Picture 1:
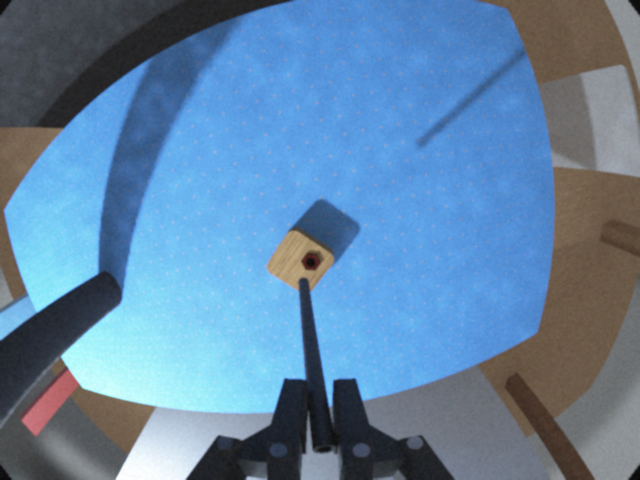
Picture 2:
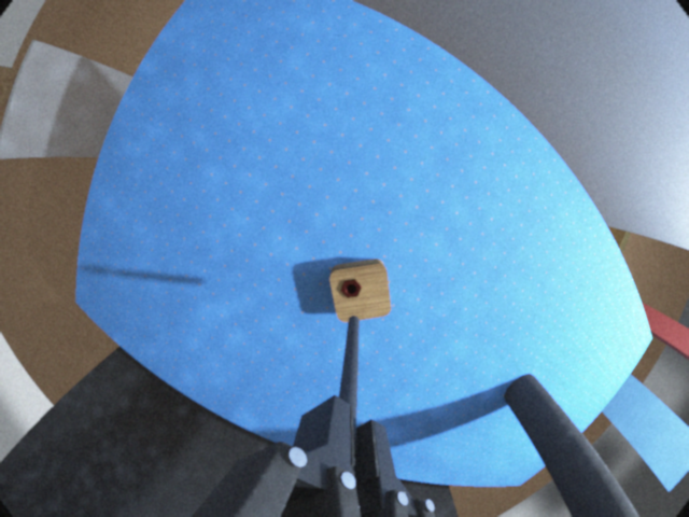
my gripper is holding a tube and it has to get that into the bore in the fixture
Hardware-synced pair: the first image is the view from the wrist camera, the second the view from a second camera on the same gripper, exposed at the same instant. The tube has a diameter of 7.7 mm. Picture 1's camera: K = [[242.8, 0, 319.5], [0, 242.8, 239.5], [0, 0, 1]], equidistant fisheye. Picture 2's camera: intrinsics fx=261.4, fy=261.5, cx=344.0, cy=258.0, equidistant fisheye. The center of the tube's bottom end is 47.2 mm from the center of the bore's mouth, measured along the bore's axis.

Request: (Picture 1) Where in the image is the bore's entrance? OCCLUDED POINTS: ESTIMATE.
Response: (310, 262)

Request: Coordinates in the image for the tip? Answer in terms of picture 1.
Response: (303, 282)

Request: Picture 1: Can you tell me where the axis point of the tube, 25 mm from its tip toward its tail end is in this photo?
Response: (305, 299)

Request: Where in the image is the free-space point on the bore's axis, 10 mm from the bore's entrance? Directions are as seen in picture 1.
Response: (310, 266)

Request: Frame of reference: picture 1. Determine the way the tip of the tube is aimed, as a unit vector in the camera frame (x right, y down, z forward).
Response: [-0.11, -0.28, 0.95]

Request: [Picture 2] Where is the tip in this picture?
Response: (353, 320)

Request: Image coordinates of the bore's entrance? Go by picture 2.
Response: (351, 289)

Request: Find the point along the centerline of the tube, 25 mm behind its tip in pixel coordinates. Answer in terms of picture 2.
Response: (352, 337)

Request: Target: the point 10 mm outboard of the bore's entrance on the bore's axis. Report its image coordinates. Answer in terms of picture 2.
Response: (351, 293)

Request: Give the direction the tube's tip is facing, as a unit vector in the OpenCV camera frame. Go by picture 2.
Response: [0.06, -0.17, 0.98]

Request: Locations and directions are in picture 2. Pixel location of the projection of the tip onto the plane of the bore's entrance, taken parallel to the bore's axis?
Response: (351, 294)

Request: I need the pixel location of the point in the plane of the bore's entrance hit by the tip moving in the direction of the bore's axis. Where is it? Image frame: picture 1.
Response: (306, 259)

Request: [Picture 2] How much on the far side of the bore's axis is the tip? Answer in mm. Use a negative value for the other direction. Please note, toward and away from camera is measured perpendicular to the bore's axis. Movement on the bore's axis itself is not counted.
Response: 4.7

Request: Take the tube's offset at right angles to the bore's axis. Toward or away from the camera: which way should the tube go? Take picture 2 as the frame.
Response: Toward the camera

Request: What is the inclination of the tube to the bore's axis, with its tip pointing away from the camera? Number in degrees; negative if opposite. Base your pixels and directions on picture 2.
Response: 5

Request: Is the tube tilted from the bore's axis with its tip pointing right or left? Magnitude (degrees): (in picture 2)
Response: 3 degrees right

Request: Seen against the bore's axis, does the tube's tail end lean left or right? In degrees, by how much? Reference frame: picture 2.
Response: 3 degrees left

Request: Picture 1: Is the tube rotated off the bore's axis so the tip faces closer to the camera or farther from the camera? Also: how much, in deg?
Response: 0 degrees

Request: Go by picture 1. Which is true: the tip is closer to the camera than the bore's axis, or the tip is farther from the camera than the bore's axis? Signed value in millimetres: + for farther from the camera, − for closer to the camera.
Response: -2.3
